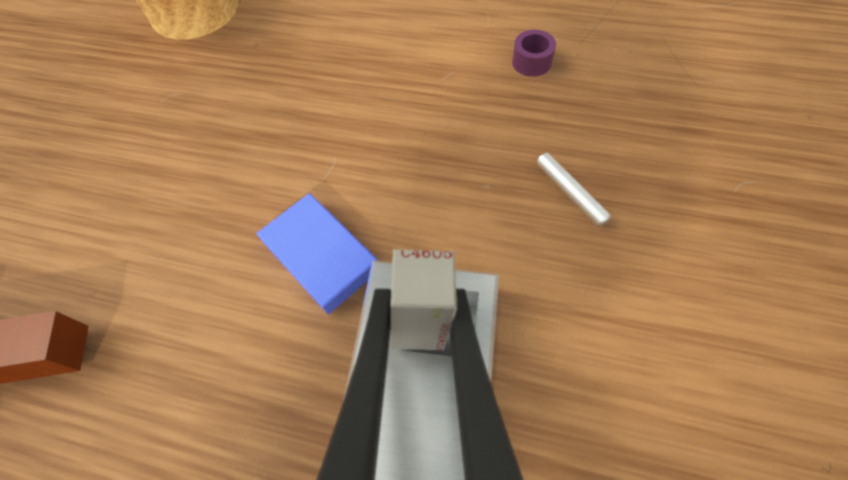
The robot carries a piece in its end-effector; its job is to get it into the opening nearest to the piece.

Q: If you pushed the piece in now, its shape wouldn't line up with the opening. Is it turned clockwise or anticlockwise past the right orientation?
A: It's turned anticlockwise past it.
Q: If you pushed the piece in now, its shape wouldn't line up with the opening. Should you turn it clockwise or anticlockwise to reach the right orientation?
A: Turn it clockwise.
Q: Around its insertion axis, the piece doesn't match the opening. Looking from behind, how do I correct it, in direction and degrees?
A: Clockwise by 8°
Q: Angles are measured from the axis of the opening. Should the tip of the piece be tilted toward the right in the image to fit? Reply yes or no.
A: yes
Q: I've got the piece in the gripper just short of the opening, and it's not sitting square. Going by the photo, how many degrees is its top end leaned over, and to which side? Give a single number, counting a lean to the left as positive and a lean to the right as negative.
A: -7°
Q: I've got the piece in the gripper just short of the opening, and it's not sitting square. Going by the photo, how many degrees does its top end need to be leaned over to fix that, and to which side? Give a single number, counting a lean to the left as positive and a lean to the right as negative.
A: 7°
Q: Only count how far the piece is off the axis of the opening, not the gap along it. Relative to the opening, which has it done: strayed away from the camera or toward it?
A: toward
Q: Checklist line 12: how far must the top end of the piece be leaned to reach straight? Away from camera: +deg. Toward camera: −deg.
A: -2°
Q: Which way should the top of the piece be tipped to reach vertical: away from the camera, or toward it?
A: toward
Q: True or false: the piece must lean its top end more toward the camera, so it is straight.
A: True
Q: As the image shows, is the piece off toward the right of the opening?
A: No
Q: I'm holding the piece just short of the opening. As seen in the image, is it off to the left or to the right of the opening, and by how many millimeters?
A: To the left, 8 mm
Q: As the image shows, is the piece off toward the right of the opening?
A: No
